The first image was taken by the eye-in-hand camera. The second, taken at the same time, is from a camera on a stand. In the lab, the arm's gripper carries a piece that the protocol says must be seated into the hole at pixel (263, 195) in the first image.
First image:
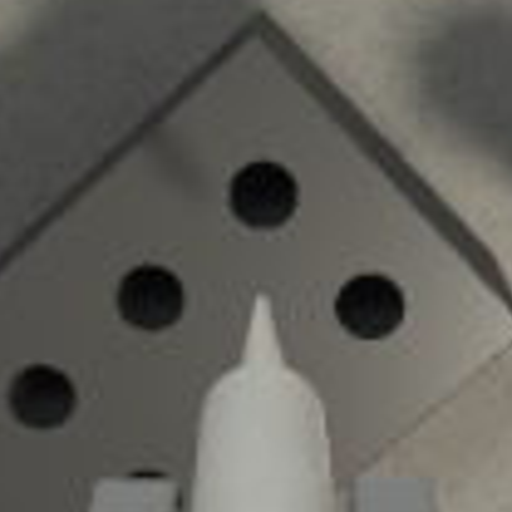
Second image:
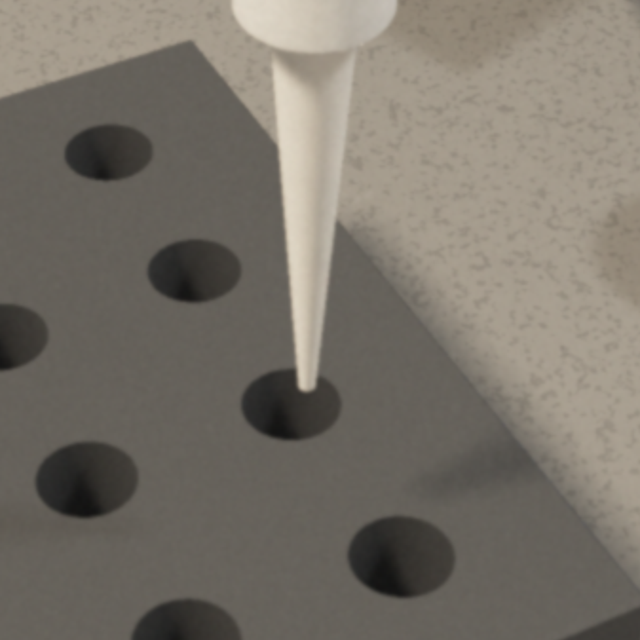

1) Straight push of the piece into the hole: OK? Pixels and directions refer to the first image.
Not yet. Shift the piece 9.5 mm toward the top of the picture. Then push it straight in.
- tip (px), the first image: [261, 301]
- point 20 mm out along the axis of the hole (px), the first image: [258, 228]
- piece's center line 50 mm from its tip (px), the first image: [262, 451]
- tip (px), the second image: [307, 385]
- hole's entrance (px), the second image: [401, 556]
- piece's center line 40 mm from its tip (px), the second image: [313, 26]
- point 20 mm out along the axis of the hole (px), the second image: [411, 410]
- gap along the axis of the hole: 20.9 mm
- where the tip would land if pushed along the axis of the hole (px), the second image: [304, 538]
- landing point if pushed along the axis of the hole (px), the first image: [266, 258]

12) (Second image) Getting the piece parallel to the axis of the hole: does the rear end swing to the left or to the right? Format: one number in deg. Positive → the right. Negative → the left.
0
